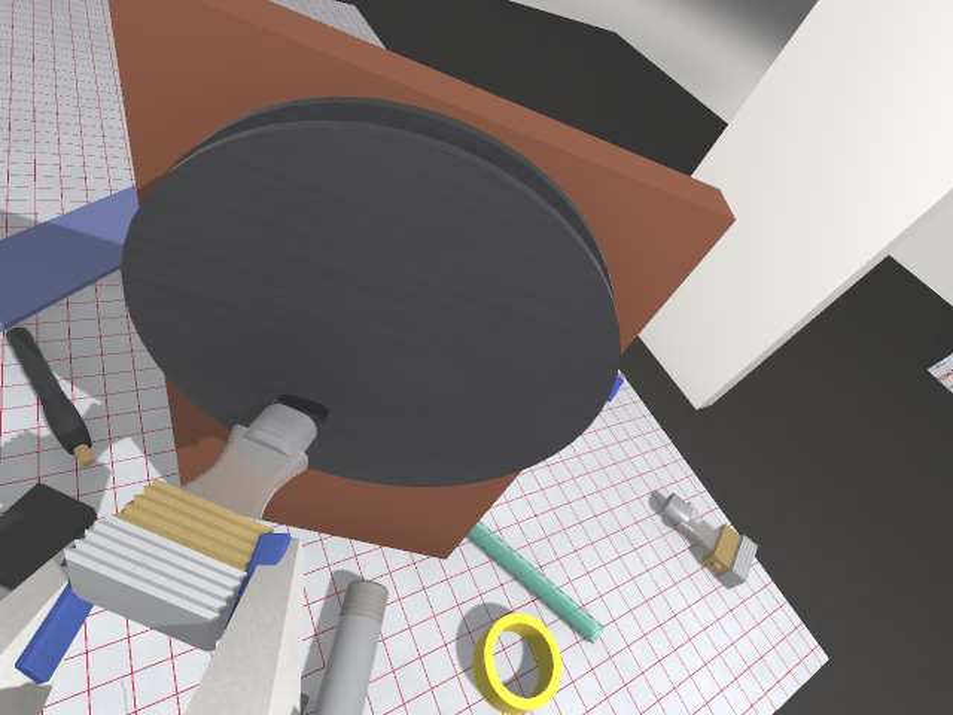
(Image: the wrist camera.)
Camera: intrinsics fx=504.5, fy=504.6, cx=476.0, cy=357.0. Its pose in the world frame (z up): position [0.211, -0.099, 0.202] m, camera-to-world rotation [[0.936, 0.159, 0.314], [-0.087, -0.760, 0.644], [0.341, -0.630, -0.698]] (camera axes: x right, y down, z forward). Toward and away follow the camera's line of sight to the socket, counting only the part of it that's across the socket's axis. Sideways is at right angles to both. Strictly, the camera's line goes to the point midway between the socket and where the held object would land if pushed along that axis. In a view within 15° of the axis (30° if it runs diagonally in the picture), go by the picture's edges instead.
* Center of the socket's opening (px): (301, 409)
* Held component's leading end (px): (291, 421)
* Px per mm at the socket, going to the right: 3.7
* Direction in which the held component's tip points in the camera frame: [0.21, -0.52, 0.83]
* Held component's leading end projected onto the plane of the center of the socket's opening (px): (295, 412)
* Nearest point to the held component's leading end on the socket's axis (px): (298, 419)

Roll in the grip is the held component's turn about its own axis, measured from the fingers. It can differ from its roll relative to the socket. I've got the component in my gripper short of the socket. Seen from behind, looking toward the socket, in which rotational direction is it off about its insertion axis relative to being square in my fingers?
Clockwise

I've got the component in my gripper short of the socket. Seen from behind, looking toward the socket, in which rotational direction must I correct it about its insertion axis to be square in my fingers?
Counter-clockwise

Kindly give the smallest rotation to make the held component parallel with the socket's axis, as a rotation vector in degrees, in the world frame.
[10, -2, 13]

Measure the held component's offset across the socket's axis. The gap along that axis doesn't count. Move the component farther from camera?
No

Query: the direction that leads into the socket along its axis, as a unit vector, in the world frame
[0.17, 0.99, 0.00]

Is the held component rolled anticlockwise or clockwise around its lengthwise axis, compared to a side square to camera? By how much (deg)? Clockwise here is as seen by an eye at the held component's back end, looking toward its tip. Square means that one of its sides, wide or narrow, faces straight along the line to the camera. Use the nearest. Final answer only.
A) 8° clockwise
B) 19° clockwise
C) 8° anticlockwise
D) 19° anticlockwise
D

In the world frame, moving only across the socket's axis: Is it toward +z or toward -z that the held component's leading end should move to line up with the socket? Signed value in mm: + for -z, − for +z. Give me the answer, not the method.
-2

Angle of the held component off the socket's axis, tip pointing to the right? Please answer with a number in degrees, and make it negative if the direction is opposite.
14

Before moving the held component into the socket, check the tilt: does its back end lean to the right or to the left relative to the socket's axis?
Left

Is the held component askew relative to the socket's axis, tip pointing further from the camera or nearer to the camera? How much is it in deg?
9° further

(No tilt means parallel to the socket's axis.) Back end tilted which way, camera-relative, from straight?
Toward the camera.

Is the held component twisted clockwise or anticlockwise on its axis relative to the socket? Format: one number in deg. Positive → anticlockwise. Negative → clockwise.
2
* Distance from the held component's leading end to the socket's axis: 3 mm
